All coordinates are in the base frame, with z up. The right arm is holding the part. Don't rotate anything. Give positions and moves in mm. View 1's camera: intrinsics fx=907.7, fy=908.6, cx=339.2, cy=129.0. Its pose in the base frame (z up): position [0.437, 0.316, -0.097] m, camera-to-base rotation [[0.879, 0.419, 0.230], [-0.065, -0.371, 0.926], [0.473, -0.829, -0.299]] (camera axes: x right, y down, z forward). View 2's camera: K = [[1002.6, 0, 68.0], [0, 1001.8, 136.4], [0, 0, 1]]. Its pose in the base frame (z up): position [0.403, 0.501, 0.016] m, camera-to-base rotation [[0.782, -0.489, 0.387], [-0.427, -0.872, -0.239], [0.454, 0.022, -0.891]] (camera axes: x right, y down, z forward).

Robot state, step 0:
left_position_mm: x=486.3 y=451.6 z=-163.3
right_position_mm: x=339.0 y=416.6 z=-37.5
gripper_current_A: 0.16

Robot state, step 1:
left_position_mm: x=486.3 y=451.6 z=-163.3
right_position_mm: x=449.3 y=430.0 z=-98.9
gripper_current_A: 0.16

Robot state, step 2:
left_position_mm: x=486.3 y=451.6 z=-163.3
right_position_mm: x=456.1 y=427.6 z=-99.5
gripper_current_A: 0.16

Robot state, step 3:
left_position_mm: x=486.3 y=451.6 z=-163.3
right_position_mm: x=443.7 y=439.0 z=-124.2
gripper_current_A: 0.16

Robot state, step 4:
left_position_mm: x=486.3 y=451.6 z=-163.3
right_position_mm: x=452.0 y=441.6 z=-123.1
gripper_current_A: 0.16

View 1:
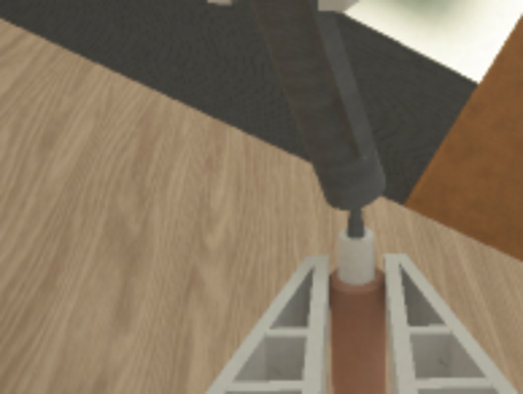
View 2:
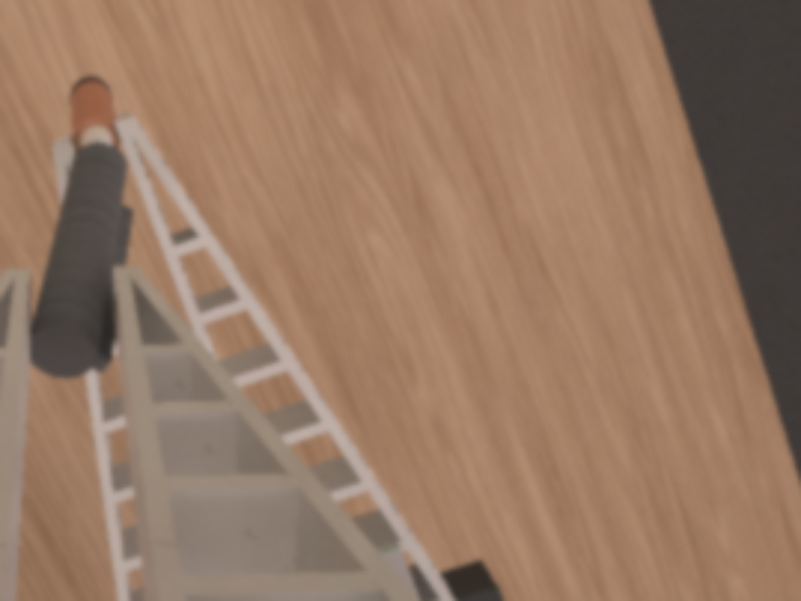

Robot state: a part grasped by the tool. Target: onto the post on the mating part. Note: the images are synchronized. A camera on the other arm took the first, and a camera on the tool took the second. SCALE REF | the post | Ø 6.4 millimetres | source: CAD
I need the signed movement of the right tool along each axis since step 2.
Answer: x=-4.1 y=14.0 z=-23.6

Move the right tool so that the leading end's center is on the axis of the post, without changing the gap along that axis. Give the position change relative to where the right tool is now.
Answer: x=-0.1 y=0.1 z=0.0

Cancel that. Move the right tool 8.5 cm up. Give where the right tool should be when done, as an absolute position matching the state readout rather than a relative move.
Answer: x=452.0 y=441.6 z=-38.1

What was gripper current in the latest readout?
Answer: 0.16 A
